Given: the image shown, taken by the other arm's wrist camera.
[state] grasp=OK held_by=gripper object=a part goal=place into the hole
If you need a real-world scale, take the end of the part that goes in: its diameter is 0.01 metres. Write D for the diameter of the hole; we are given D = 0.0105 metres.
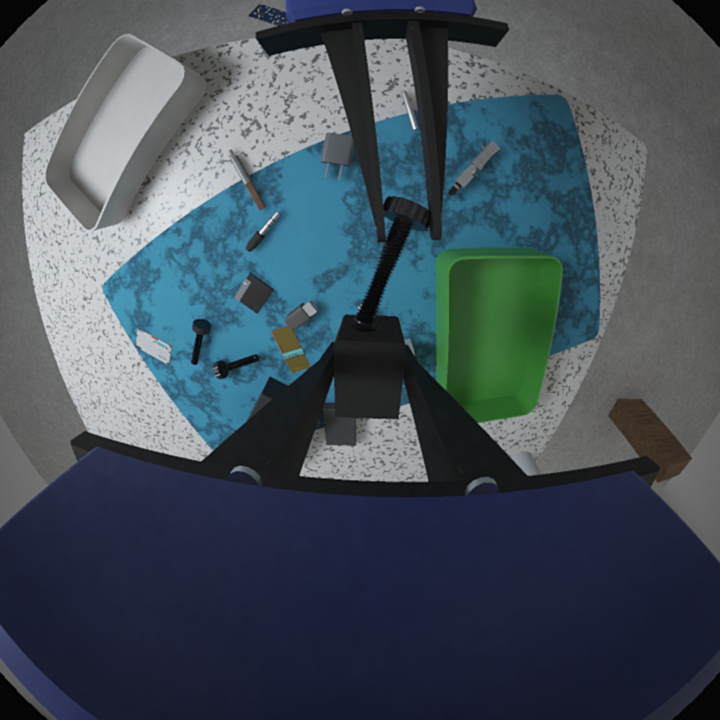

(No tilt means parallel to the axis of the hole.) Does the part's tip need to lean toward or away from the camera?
It needs to lean away from the camera.

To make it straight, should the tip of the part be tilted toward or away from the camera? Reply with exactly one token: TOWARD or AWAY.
AWAY

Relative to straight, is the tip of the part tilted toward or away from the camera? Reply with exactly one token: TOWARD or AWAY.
TOWARD

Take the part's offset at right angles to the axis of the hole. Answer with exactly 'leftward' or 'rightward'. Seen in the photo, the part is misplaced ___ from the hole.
leftward

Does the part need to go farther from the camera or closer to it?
Farther from the camera, by 4.7 mm.

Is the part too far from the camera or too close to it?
Too close to the camera, by 4.7 mm.

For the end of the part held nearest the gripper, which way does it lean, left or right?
right

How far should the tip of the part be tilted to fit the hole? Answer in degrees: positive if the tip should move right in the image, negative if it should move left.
+19°

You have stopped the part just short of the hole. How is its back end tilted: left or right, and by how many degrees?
Right, 19°
